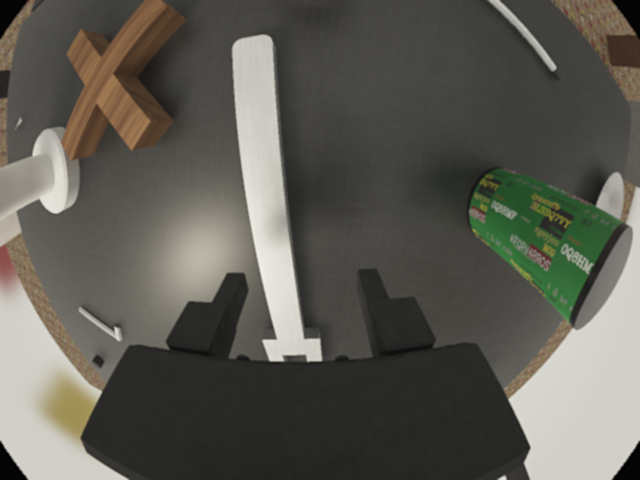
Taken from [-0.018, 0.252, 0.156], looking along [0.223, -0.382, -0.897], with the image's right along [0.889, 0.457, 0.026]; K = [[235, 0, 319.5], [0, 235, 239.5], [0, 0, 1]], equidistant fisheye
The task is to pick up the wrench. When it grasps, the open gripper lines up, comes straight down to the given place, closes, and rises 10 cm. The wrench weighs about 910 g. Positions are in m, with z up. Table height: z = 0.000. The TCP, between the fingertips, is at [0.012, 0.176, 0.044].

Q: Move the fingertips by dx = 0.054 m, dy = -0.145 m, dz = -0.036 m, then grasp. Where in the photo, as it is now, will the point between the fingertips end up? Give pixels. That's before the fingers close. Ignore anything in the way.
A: [292, 369]

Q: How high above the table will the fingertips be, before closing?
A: 0.008 m

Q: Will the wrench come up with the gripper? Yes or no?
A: No

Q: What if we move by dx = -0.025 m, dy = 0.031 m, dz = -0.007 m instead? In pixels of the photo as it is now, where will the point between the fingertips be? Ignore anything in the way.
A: [284, 214]

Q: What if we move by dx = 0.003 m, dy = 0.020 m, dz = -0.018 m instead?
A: [320, 241]

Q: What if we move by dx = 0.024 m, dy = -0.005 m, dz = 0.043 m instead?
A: [337, 355]

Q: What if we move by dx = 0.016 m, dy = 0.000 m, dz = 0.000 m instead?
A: [325, 290]

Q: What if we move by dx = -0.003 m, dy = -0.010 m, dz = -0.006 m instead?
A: [290, 284]

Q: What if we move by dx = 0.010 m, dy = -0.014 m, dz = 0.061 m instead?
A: [304, 390]

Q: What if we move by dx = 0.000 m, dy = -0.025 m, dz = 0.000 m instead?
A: [285, 308]

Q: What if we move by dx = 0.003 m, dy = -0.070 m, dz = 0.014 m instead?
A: [264, 361]
